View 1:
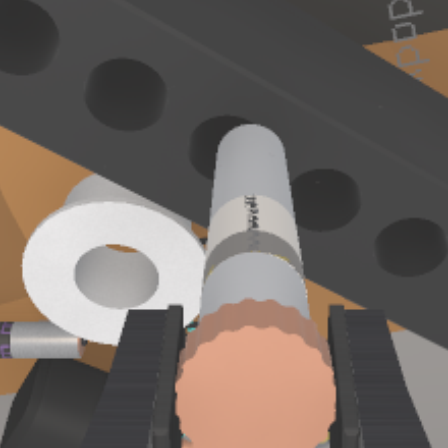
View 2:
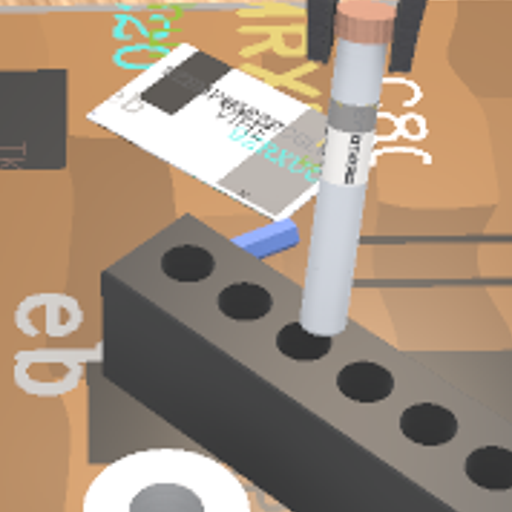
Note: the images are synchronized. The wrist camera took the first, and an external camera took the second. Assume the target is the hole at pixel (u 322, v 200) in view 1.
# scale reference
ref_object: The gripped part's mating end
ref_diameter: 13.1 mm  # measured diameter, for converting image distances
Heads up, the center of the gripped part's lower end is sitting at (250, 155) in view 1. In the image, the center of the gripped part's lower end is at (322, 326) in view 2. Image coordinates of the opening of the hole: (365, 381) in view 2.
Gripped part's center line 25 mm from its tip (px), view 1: (251, 194)
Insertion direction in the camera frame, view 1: [0.00, -0.56, 0.83]
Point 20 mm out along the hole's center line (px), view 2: (371, 331)
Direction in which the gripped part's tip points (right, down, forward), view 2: [-0.06, 0.85, 0.53]
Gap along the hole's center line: 0.49 cm
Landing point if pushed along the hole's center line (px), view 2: (321, 338)
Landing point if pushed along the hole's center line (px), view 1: (251, 142)

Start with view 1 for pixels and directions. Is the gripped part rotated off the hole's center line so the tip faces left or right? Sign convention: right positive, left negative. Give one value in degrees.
-2

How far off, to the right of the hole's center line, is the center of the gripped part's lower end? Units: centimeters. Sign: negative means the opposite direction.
-1.40

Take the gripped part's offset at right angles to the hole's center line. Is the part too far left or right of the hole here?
left

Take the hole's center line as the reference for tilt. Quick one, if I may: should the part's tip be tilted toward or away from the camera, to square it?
Toward

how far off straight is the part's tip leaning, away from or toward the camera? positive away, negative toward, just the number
+18°

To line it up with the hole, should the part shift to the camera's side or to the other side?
the other side
